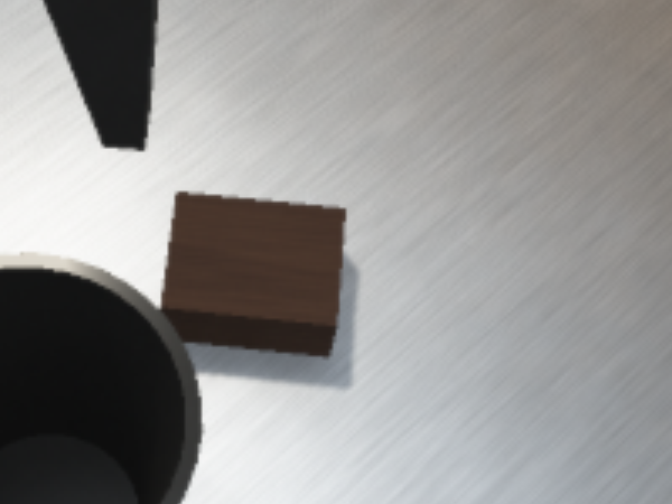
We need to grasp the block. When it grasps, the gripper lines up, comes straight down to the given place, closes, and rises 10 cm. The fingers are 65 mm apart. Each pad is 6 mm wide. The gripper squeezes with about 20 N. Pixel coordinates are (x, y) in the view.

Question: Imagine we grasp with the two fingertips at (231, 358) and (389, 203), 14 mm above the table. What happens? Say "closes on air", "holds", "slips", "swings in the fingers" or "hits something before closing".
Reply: slips
